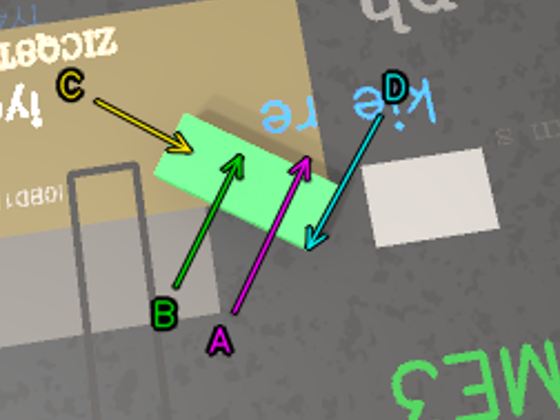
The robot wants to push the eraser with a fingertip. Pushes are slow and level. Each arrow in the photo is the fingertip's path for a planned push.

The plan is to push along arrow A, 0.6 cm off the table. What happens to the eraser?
It slides, and turns counterclockwise by about 55° (seen from above).
